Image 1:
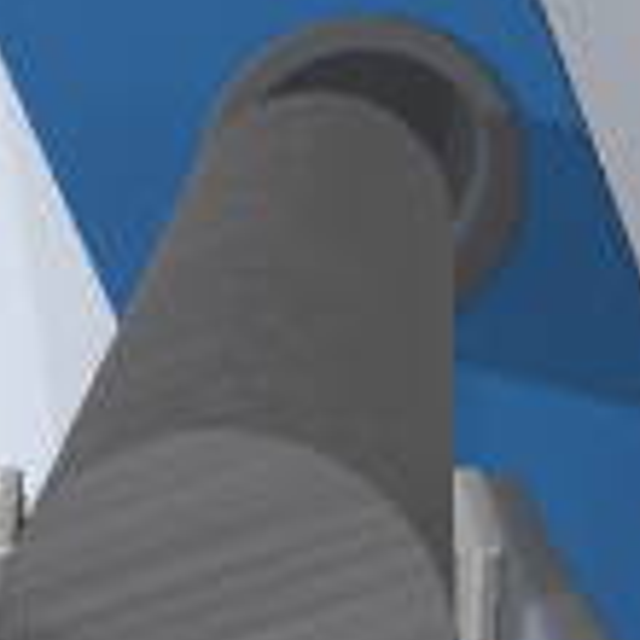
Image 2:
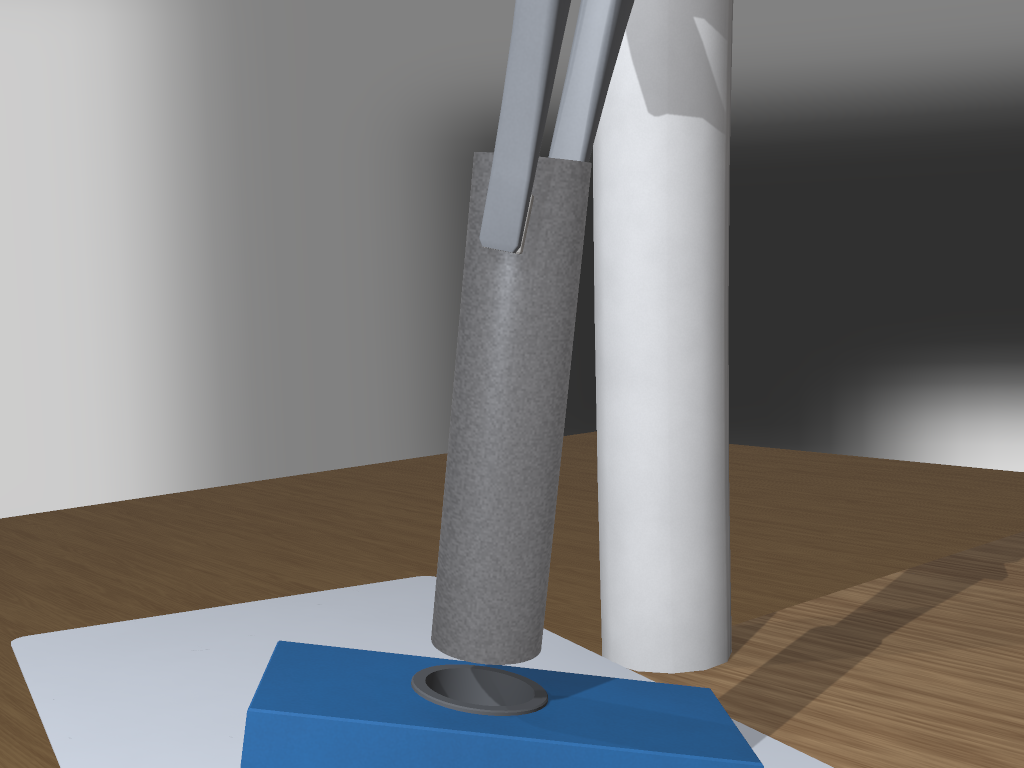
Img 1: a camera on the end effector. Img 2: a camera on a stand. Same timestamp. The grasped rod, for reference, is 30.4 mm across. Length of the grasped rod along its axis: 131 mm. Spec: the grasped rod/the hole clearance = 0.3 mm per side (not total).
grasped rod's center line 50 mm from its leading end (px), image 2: (503, 465)
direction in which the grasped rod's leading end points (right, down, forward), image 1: [0.10, -0.33, 0.94]
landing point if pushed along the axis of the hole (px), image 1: (310, 200)
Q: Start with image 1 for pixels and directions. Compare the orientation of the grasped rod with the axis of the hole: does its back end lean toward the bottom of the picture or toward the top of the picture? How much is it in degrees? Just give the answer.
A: 0°
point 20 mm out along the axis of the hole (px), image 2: (489, 616)
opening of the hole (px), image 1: (362, 182)
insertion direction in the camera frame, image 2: [-0.13, 0.99, 0.07]
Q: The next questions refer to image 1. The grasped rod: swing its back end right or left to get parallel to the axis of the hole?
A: right
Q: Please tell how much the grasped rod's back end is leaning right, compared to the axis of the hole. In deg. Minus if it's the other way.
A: -5
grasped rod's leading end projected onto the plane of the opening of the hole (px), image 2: (479, 693)
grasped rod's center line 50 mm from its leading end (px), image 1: (291, 339)
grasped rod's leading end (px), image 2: (486, 643)
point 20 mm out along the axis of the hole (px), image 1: (374, 219)
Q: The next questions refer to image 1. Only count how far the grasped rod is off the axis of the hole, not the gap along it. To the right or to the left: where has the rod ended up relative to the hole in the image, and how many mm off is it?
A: To the left, 6.1 mm
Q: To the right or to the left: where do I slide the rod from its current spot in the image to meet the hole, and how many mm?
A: To the right, 6.1 mm
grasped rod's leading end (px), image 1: (316, 227)
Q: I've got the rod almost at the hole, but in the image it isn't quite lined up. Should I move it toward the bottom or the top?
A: top
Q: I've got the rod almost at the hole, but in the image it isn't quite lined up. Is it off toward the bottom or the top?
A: bottom
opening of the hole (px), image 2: (480, 686)
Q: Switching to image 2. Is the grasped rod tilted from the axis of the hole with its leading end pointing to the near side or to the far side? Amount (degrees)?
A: far side, 5°
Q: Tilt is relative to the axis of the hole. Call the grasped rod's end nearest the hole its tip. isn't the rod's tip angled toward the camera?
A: no
